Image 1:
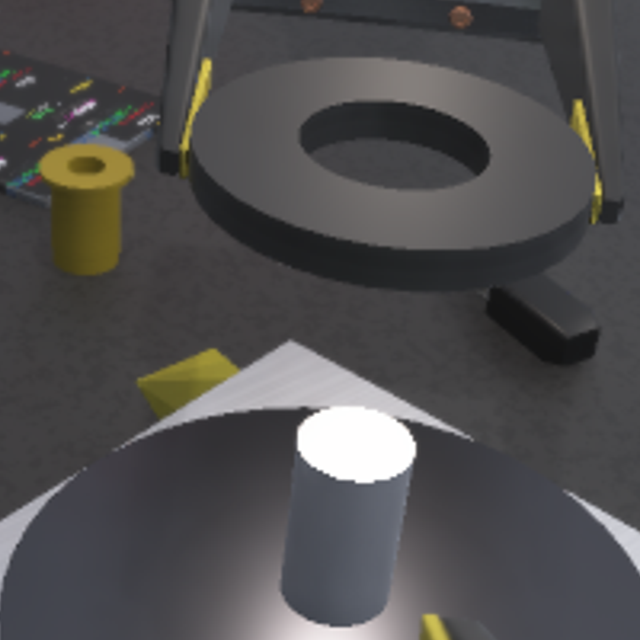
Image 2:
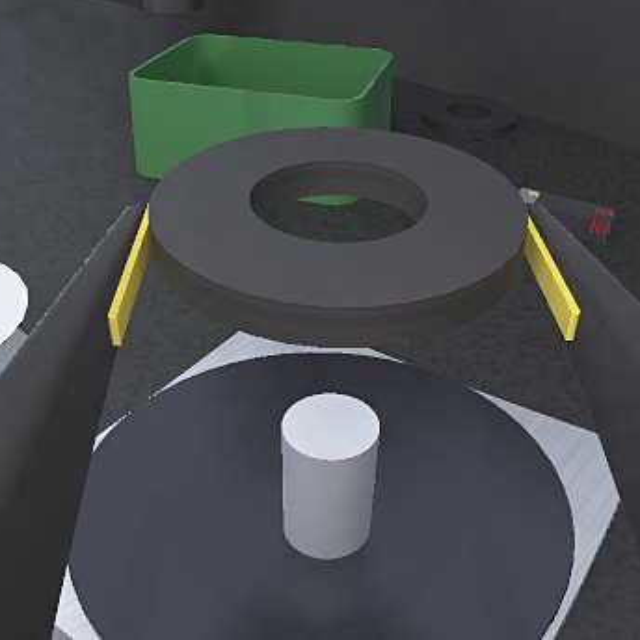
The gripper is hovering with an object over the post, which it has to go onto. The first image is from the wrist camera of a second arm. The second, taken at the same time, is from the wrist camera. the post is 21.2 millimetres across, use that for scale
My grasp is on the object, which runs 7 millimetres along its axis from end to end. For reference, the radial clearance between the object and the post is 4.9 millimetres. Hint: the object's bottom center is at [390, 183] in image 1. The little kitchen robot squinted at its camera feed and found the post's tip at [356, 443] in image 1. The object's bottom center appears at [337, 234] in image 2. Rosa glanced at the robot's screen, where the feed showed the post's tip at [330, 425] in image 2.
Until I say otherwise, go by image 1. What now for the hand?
Shift the object 4.0 mm toward the viewer. Then slide it straight on.
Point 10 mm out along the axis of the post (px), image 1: [362, 398]
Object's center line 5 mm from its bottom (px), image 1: [393, 156]
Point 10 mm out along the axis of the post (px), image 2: [332, 391]
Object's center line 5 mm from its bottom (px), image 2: [338, 209]
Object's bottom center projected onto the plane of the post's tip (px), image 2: [330, 438]
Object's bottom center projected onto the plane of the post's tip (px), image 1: [358, 429]
